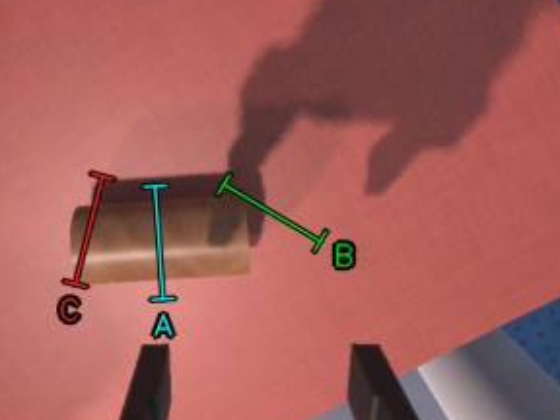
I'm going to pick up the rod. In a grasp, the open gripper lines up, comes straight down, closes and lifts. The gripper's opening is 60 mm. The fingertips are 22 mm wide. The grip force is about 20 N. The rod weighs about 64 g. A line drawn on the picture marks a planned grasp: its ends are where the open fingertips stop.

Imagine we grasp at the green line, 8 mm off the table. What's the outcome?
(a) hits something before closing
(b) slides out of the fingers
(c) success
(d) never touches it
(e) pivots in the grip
a
